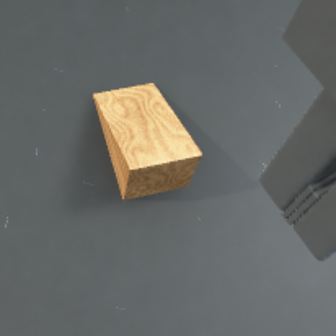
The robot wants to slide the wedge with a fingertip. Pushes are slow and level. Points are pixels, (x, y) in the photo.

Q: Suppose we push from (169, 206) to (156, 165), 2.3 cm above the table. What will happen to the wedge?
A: It slides along with almost no turn.
